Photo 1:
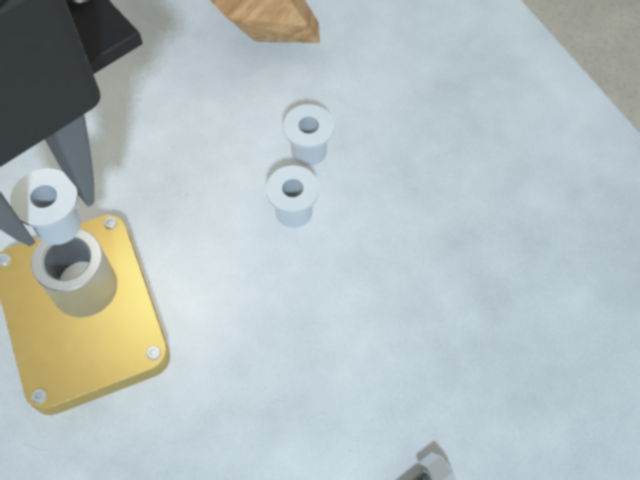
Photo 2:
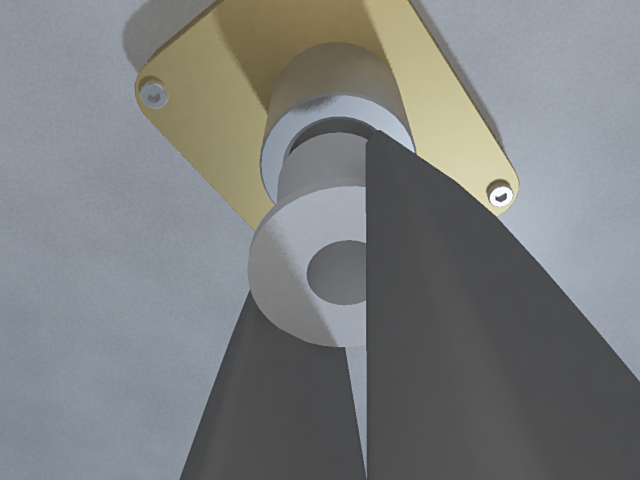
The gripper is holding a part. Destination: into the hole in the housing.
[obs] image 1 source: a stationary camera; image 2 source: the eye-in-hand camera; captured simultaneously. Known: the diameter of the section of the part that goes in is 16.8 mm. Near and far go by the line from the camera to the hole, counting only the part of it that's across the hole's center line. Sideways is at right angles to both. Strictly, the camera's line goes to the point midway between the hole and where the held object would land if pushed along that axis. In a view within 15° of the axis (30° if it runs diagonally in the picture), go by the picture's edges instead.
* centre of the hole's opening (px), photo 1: (66, 258)
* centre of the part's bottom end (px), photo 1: (58, 224)
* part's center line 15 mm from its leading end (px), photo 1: (47, 204)
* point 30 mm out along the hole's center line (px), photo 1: (42, 222)
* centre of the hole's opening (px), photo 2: (338, 168)
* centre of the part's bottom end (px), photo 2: (336, 187)
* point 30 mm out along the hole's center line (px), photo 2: (342, 275)
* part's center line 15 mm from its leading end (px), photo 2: (343, 245)
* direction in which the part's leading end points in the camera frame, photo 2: [-0.03, -0.55, 0.84]
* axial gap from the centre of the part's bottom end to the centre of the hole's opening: 17 mm
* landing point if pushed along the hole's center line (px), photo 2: (334, 137)
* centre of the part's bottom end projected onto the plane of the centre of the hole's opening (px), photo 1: (70, 244)

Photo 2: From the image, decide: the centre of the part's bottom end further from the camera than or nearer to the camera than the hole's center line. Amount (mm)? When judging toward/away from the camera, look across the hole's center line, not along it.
6 mm nearer

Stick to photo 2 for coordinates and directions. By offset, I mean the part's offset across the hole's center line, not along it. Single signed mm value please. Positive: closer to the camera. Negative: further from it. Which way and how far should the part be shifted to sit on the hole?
-6

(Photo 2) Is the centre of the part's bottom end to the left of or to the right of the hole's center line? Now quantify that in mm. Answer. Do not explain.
0 mm

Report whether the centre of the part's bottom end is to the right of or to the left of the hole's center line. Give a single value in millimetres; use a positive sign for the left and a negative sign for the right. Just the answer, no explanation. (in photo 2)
0

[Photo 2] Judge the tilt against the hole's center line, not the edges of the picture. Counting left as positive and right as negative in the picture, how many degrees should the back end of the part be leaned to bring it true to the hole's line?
2.4°

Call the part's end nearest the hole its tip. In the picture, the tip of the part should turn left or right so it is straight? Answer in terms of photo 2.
right
